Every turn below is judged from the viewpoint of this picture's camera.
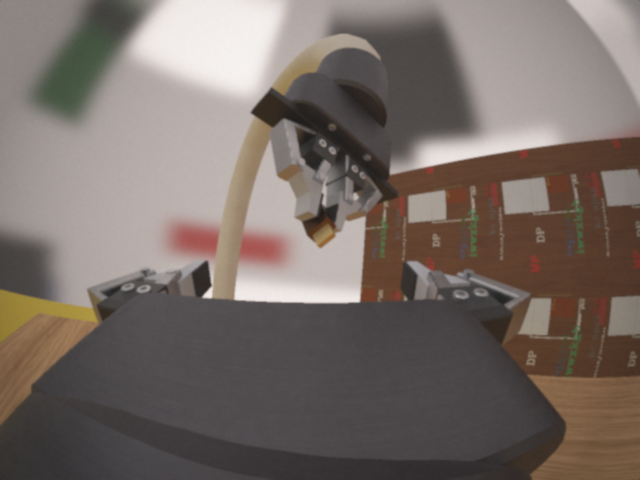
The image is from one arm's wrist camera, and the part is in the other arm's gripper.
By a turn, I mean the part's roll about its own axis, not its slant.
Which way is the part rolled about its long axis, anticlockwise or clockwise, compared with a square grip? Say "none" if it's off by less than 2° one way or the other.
Clockwise
